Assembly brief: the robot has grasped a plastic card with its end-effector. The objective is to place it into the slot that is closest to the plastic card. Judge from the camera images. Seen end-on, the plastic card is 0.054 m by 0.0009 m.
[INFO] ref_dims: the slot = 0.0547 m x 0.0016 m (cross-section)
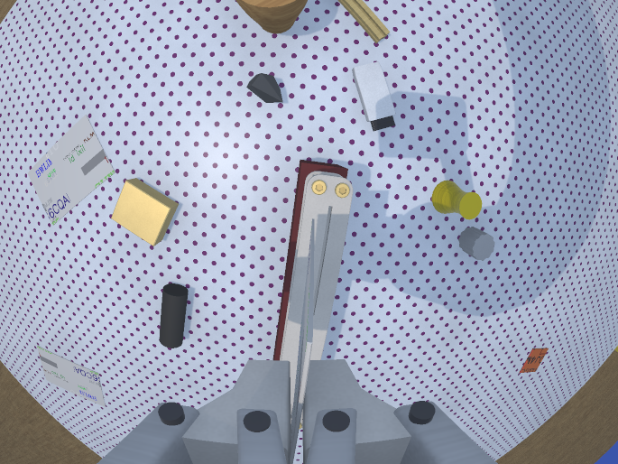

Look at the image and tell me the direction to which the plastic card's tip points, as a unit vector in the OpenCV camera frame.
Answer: [0.08, -0.15, 0.99]
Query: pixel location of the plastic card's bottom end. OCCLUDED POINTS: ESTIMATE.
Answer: [307, 278]
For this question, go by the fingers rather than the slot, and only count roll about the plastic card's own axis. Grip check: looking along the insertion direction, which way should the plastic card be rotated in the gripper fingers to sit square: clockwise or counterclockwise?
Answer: Counterclockwise
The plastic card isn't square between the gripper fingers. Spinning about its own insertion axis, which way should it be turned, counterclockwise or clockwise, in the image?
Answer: counterclockwise
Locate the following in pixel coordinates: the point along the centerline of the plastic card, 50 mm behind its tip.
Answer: [302, 346]
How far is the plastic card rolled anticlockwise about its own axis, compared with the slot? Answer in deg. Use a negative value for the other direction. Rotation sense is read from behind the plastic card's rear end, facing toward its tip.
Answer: +3
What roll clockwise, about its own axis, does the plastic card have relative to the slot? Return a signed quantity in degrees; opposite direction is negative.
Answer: -3
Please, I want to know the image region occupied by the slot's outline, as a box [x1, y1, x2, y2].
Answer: [310, 207, 332, 314]
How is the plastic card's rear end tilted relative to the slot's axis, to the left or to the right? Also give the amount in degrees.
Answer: Left, 4°
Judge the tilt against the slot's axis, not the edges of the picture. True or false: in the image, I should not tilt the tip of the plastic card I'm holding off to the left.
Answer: False
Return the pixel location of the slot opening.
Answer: [321, 264]
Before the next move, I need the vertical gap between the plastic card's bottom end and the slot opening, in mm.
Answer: 8.8 mm
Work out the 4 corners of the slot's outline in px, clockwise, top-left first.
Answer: [328, 207], [332, 207], [314, 314], [310, 313]
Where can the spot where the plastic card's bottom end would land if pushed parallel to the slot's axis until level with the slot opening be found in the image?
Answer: [306, 270]
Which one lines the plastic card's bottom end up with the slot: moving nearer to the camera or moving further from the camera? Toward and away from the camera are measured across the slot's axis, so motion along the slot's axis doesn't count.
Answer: Nearer
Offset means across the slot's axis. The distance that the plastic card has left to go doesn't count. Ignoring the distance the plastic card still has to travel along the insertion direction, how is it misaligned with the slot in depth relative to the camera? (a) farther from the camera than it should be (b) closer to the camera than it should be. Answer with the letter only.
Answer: a
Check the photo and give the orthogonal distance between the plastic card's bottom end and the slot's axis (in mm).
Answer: 7.7 mm
